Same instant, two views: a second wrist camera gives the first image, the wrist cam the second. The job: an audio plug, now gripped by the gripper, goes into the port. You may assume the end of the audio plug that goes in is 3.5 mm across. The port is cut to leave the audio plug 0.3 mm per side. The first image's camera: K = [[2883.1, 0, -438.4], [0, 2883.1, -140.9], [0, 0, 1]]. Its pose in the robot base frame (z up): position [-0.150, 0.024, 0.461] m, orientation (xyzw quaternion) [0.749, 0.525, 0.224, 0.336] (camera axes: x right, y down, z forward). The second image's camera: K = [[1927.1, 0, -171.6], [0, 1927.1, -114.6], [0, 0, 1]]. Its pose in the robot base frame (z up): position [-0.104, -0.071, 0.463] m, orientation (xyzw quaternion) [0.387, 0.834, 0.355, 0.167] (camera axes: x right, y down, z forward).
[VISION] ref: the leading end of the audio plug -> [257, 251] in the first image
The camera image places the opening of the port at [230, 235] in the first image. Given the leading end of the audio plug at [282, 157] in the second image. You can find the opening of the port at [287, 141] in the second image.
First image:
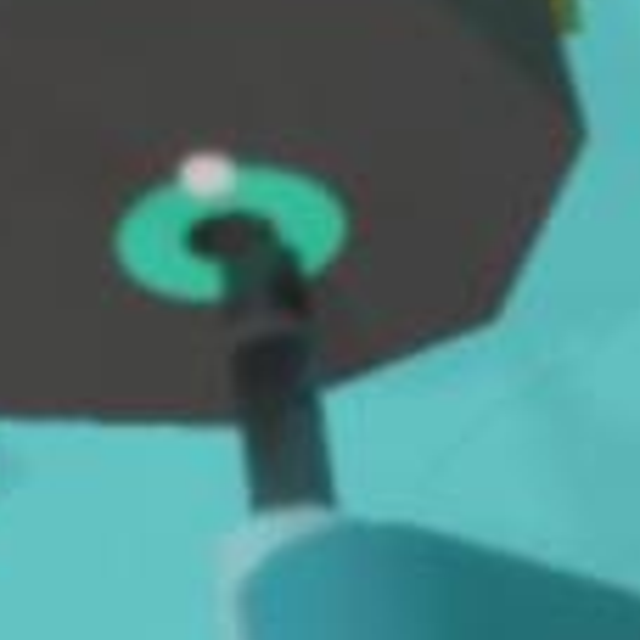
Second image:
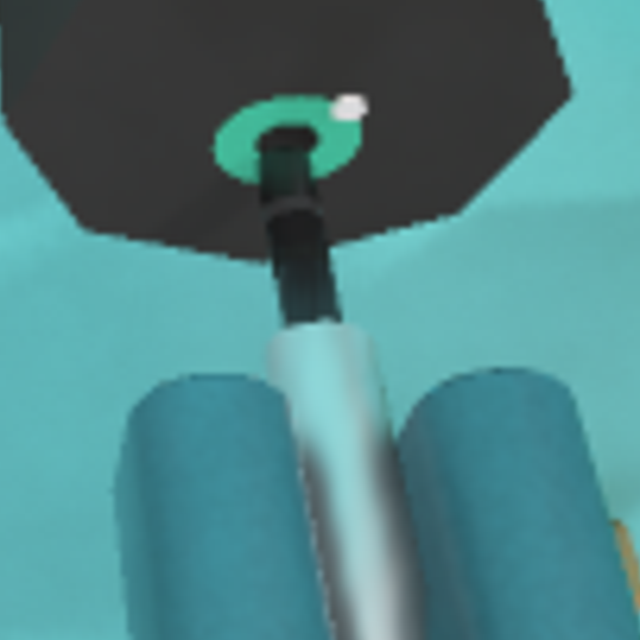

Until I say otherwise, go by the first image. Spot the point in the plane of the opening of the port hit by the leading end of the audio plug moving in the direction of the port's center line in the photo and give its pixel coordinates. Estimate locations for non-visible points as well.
[256, 247]
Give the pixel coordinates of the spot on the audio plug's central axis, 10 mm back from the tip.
[287, 460]
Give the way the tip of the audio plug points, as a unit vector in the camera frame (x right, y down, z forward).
[0.04, -0.74, 0.67]
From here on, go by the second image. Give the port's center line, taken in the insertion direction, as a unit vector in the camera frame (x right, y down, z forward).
[0.00, -0.72, 0.69]
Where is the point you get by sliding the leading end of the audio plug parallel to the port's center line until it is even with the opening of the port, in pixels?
[281, 155]
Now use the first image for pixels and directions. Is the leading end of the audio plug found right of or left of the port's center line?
Right
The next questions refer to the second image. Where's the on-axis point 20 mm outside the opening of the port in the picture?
[345, 435]
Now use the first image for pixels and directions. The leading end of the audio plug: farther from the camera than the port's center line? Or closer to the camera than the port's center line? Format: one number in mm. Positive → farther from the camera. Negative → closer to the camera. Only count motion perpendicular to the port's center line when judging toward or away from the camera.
1.1
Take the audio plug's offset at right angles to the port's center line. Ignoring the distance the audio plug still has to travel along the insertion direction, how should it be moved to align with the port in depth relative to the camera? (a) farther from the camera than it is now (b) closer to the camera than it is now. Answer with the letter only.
b
